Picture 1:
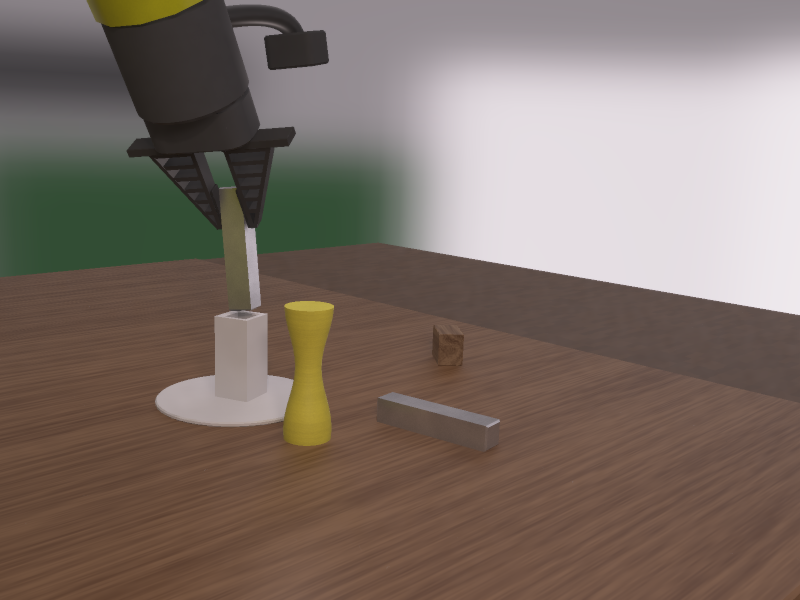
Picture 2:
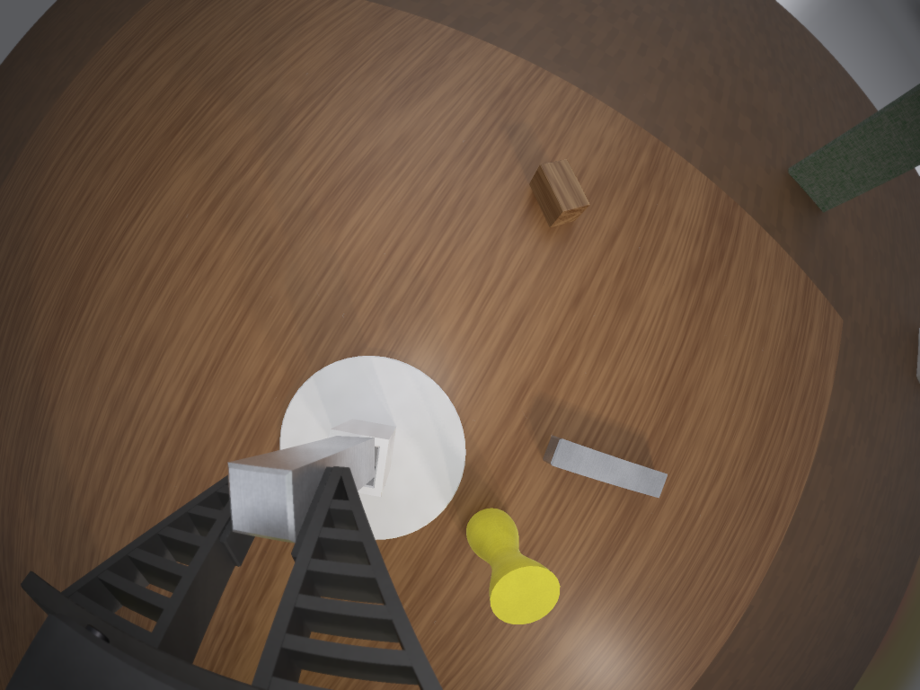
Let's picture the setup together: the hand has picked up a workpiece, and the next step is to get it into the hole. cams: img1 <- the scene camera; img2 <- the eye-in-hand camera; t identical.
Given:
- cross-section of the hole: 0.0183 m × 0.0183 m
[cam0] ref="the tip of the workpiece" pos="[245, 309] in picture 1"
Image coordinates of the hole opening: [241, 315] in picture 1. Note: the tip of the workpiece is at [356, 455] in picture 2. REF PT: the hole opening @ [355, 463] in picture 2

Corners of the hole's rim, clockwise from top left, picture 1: [223, 315], [237, 311], [259, 314], [245, 318]
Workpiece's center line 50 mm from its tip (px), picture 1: [239, 239]
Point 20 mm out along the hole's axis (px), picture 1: [241, 287]
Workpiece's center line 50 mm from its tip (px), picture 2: [315, 476]
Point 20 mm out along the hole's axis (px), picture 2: [347, 473]
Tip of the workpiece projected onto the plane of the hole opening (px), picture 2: [357, 454]
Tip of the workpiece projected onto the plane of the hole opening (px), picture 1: [245, 313]

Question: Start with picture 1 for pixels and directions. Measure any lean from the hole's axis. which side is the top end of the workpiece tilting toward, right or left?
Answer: left

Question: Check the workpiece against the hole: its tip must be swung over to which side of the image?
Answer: Left

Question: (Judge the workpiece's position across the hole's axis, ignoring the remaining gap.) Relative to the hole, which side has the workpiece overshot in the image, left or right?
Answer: Right

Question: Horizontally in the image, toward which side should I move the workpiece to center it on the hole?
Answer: The left.

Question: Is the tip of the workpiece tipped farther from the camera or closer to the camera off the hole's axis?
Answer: Closer

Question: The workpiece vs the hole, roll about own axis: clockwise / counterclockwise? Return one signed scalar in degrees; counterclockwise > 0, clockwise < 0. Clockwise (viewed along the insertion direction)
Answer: 8.6

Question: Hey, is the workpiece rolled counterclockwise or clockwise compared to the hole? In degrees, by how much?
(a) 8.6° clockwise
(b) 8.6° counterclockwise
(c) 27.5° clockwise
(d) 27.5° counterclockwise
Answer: b

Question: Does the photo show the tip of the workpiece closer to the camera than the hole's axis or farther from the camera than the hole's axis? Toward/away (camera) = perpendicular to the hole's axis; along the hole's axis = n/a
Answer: Farther

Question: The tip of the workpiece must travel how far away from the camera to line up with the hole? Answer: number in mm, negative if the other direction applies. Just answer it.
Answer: -3.4
